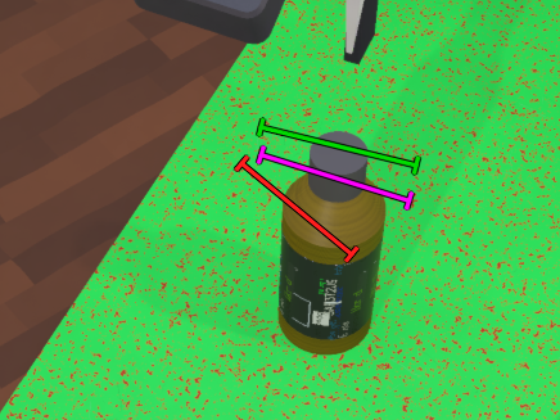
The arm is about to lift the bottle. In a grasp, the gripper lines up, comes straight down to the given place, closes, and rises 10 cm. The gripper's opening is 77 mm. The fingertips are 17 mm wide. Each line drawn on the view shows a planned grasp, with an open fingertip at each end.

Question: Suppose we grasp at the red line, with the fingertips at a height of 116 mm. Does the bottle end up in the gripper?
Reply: No.
